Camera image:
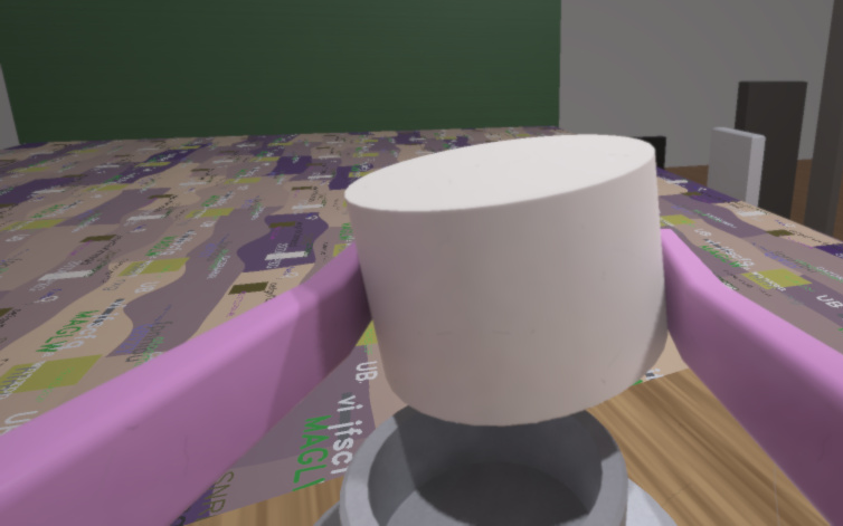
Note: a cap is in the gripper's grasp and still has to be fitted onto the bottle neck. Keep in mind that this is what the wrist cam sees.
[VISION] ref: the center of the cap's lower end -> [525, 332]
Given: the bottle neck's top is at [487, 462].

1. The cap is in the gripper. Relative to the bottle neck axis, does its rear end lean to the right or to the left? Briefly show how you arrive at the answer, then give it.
Lower end at [525, 332]
30 mm back along its center line: [502, 171]
If it were straight, that would be at [526, 170]
The difference has a component of 23.9 px to the left
At about 6.0 px/mm, that's 23.9 / 6.0 = 4.0 mm
Its rear end leans asin(4.0 / 30) = 8° that way, so its lower end points to the right
Answer: left
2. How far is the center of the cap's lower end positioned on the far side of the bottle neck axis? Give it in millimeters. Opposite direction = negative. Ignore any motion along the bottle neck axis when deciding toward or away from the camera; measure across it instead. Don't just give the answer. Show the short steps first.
Lower end at [525, 332], bottle neck at [487, 462]
Gap along the axis ≈ 14.0 mm
Pushed straight on, it lands at [525, 399]
Its miss has a component of 61.1 px further from the camera
Scale that way ≈ 3.92 px/mm
Offset = 61.1 / 3.92 = 15.6 mm
Answer: 15.6
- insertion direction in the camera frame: [-0.01, 0.97, 0.25]
